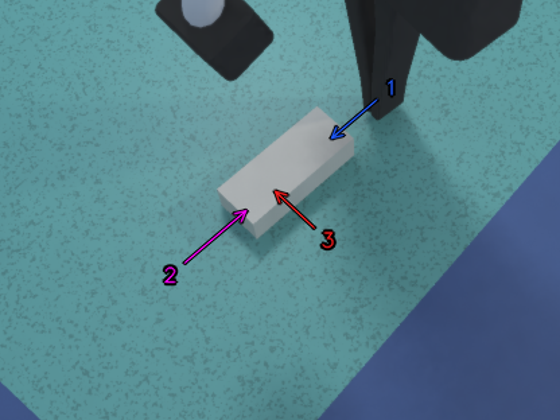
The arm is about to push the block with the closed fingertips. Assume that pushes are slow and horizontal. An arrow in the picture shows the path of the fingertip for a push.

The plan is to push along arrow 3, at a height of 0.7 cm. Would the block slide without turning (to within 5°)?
No.
